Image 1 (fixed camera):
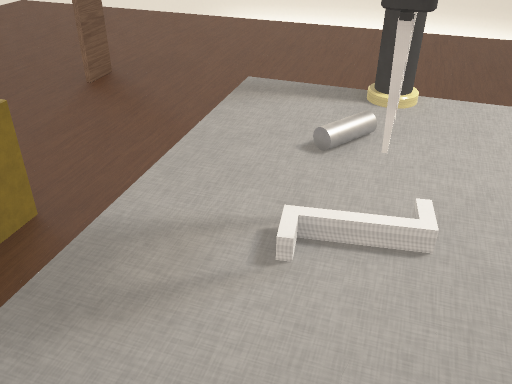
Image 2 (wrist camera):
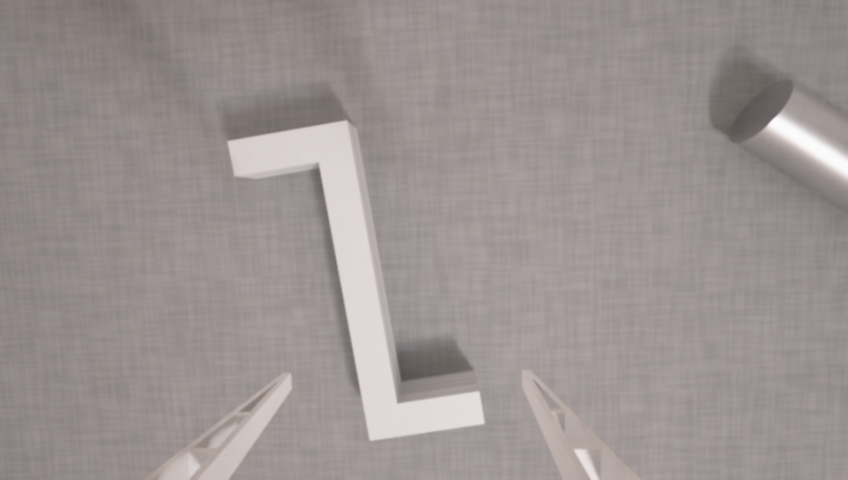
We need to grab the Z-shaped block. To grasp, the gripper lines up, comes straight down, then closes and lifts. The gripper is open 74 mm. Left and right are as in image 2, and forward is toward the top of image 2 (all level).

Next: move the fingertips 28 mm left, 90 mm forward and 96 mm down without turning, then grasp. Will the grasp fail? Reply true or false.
true
